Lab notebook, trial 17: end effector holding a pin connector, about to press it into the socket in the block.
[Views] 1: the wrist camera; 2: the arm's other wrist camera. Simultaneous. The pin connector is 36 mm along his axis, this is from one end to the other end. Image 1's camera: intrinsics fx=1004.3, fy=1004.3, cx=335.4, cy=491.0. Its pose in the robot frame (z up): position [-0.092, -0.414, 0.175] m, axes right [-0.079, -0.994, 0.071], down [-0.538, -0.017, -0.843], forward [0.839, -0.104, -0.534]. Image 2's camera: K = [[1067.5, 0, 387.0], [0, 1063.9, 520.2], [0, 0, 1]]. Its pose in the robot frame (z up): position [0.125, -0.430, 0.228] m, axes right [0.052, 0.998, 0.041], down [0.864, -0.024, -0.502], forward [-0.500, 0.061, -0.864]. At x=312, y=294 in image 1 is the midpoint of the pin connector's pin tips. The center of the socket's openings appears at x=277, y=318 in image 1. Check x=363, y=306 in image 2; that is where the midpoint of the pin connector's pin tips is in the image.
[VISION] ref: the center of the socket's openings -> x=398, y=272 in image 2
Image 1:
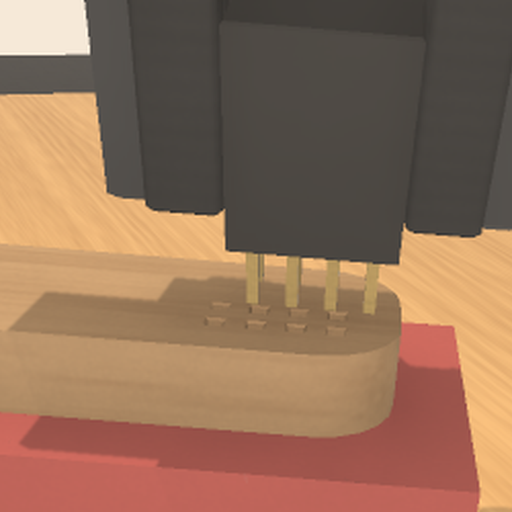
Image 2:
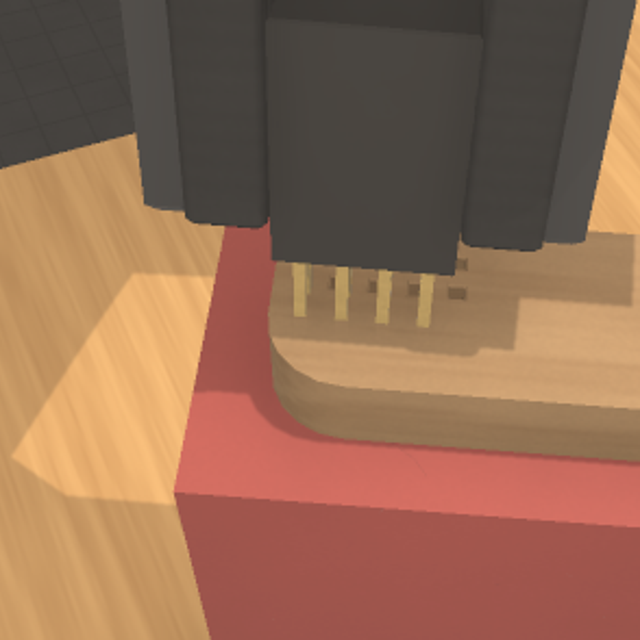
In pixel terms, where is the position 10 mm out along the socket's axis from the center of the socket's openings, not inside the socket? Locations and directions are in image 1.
x=280, y=242
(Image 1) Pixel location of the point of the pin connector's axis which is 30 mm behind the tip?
x=323, y=69
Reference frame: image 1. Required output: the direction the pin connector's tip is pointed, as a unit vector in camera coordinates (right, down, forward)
[-0.06, 0.69, 0.72]
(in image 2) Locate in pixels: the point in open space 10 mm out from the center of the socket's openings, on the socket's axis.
x=402, y=214
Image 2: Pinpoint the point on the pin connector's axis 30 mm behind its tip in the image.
x=375, y=68
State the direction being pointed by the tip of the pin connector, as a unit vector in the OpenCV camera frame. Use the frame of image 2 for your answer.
[-0.06, 0.69, 0.72]
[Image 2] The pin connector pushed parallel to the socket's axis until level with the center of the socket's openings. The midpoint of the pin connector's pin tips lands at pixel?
x=363, y=311
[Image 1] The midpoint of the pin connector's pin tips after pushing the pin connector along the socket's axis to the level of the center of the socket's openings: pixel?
x=312, y=300
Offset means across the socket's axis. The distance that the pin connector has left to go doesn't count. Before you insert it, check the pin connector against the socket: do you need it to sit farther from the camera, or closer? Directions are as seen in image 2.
Farther
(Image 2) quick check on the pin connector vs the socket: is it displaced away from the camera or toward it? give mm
toward the camera, 6.9 mm
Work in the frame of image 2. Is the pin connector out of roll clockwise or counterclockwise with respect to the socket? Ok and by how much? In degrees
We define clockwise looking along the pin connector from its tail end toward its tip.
clockwise, 1°
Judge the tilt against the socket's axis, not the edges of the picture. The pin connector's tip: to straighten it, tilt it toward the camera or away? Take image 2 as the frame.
Away, by 14°.
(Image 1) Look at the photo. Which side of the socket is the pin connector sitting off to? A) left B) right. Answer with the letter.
B
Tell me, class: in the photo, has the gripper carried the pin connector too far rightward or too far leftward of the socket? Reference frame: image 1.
It has carried it too far rightward.
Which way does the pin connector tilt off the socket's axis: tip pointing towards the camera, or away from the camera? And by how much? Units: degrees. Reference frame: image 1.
away, 14°
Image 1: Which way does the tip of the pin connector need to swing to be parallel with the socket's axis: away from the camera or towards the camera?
towards
